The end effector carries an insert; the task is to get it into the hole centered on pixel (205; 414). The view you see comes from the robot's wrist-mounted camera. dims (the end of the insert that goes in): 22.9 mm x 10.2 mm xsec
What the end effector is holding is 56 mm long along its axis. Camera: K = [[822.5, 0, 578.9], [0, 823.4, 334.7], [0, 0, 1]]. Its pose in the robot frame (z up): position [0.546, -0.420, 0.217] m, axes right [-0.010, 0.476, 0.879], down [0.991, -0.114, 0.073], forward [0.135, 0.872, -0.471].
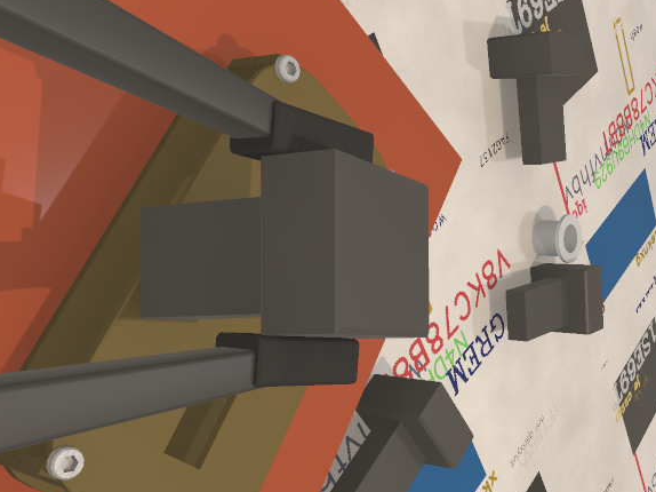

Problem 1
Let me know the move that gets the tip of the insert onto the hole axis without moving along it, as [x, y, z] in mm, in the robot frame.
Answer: [35.1, 11.7, 0.0]

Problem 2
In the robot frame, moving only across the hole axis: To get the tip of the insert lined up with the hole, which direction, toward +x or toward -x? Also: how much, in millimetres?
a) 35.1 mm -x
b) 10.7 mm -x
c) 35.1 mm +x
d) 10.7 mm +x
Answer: c

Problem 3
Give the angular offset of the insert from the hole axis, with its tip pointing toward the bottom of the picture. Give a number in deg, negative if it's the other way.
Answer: +6.2

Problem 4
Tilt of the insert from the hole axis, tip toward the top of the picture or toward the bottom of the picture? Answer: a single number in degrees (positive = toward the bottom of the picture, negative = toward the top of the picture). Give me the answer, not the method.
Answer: +6.2

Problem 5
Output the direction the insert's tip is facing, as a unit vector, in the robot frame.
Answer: [0.07, -0.17, -0.98]

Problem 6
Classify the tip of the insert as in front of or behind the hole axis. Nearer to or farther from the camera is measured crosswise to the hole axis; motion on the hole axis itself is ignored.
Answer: in front

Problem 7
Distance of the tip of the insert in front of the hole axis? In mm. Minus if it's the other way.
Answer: +19.3

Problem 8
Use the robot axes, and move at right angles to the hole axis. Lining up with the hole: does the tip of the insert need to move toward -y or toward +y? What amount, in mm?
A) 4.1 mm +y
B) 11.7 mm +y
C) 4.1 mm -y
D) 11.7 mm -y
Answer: B

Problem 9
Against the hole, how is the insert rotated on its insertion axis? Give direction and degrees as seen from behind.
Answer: Anticlockwise 27.0°

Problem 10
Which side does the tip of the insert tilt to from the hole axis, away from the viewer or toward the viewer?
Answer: toward

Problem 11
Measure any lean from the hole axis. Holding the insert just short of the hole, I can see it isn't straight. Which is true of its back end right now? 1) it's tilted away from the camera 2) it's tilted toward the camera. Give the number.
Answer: 1

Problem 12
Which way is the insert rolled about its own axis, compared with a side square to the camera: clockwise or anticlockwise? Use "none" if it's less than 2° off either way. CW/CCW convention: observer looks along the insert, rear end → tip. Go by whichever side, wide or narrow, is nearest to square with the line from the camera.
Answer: clockwise

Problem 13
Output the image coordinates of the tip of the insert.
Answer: [160, 265]

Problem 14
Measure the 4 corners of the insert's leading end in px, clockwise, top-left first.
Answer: [140, 207], [179, 215], [179, 319], [140, 317]

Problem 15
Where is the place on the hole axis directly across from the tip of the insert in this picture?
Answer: [216, 416]

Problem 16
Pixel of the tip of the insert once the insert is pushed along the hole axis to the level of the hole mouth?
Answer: [149, 264]
